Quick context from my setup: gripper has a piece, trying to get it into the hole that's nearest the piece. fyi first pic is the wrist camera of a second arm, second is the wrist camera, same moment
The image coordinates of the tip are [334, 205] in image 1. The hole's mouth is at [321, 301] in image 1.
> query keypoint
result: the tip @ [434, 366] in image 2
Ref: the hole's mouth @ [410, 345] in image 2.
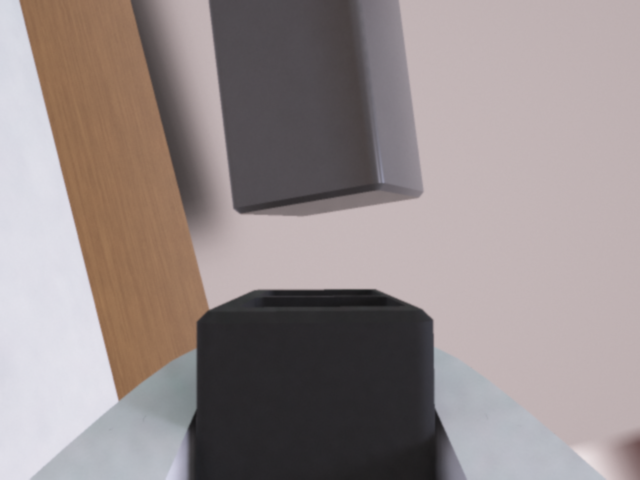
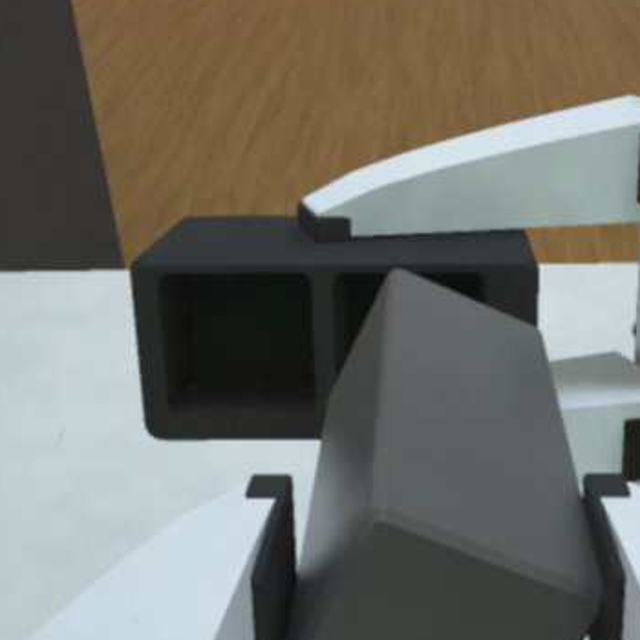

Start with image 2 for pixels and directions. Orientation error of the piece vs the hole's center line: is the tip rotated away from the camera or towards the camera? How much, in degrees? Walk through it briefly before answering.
Tip at [434, 366]
50 mm back along its center line: [436, 510]
If it were straight, that would be at [433, 477]
The difference has a component of 34.2 px away from the camera
At about 5.88 px/mm, that's 34.2 / 5.88 = 5.8 mm
Its tail end leans asin(5.8 / 50) = 7° that way, so its tip points towards the camera
=> 7° towards
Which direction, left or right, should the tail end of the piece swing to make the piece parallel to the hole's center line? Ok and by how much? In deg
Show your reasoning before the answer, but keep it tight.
Tip at [434, 366]
50 mm back along its center line: [436, 510]
If it were straight, that would be at [433, 477]
The difference has a component of 4.5 px right
At about 6.49 px/mm, that's 4.5 / 6.49 = 0.7 mm
Its tail end leans asin(0.7 / 50) = 1° that way, so its tip points left
=> 1° left
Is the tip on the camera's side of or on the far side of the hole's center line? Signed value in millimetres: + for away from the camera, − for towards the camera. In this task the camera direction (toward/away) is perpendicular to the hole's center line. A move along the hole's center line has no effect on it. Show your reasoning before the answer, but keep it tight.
Image 2: tip at [434, 366], hole at [410, 345]
Image 1: tip at [334, 205], hole at [321, 301]
Let g be the gap along the axis, d the offset away from image 2's camera, and s the offset to the right in image 2
s ≈ 5.2 mm
In image 2 it looks 3.7 mm out along the axis: 0.32 g + 0.95 d - 0.03 s = 3.7
In image 1 it looks 20.8 mm out along the axis: 1.0 g - 0.07 s = 20.8
Solving: g = 21.2 mm, d = -3.1 mm
=> -3.1
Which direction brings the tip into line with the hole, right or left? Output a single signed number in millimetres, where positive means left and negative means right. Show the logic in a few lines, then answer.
Tip at [434, 366], hole at [410, 345]
Gap along the axis ≈ 21.2 mm
Pushed straight in, it lands at [434, 333]
Its miss has a component of 23.6 px right
Scale that way ≈ 4.56 px/mm
Offset = 23.6 / 4.56 = 5.2 mm
=> 5.2
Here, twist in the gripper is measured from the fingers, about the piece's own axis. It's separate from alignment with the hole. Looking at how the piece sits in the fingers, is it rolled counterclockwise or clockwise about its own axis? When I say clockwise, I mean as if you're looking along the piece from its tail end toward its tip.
clockwise
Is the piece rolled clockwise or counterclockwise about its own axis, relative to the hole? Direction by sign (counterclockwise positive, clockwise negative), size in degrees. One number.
-25
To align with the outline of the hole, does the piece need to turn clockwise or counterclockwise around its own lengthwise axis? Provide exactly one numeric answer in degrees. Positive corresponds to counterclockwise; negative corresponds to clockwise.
25
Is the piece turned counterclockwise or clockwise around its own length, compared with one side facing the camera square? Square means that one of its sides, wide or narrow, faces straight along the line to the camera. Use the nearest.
clockwise
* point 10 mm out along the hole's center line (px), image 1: [321, 257]
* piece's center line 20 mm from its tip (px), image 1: [323, 115]
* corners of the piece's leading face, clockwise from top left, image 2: [395, 270], [537, 332], [469, 454], [333, 399]
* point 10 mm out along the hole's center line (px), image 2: [409, 361]
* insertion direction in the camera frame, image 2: [0.00, -0.31, 0.95]
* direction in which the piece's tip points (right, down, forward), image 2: [0.00, -0.41, 0.91]
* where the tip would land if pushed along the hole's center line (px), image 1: [335, 302]
